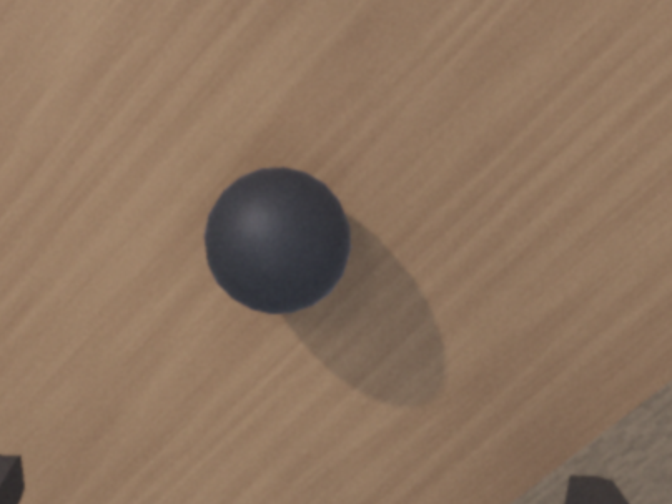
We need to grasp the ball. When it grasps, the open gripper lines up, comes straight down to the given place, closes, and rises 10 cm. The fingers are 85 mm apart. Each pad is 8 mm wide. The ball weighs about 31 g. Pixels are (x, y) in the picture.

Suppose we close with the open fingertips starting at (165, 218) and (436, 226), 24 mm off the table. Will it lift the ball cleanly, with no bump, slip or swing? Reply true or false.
true
